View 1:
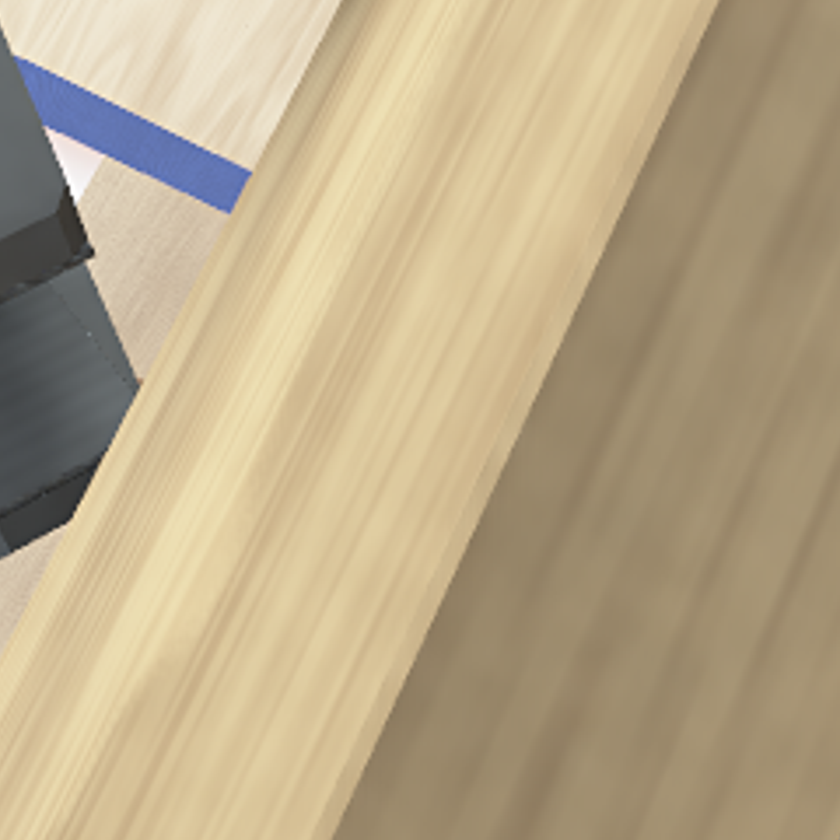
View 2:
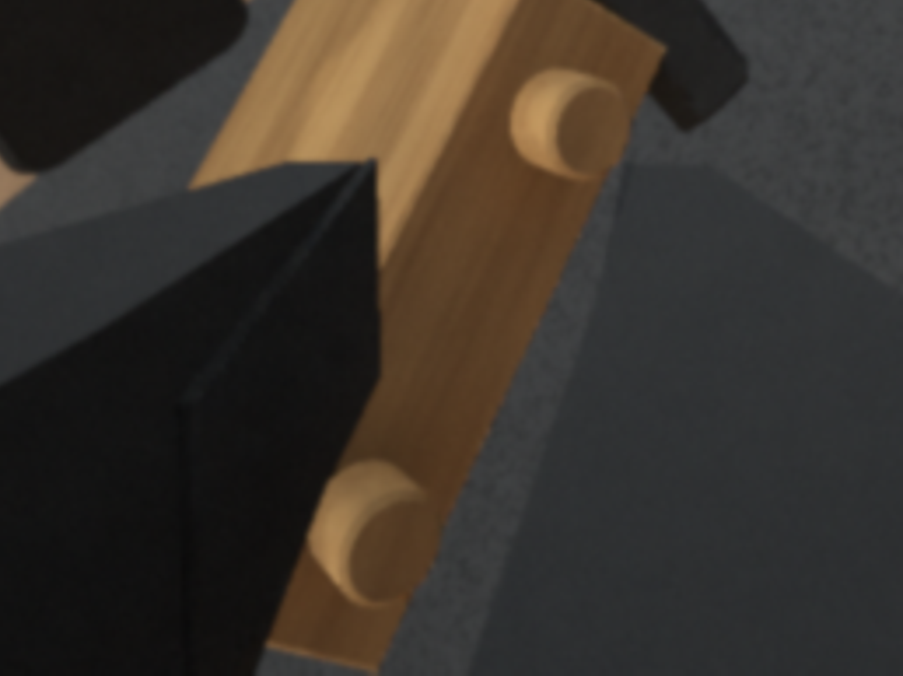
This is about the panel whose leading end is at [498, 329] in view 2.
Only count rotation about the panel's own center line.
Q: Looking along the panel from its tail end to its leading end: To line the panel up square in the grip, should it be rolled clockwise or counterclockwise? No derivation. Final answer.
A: counterclockwise

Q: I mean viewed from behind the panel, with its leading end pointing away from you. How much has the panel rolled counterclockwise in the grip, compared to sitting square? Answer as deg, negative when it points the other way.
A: -27
